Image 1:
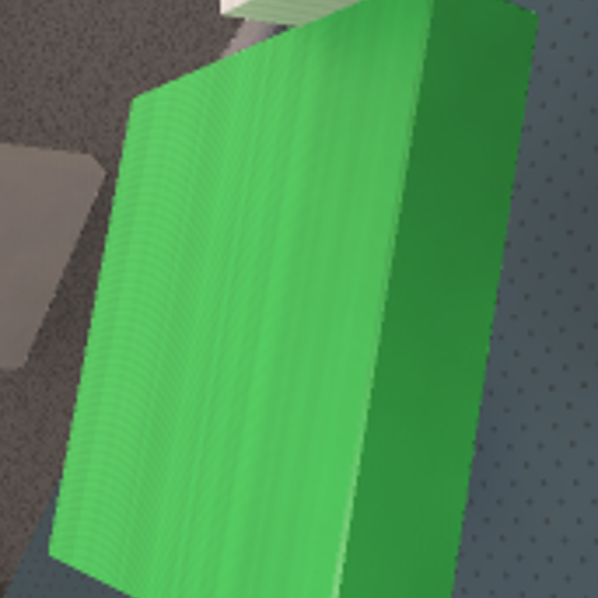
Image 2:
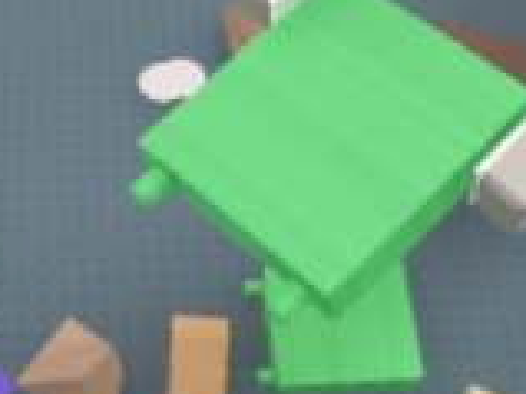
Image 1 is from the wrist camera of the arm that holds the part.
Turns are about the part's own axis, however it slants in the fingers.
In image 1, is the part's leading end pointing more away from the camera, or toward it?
Away

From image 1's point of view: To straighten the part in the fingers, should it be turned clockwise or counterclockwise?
Counterclockwise

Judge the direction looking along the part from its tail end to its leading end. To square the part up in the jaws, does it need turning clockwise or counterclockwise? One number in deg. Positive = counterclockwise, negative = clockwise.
11

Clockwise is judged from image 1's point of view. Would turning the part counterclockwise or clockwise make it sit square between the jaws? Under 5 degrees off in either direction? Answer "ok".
Counterclockwise

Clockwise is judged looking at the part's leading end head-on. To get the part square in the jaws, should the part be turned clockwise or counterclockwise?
Clockwise
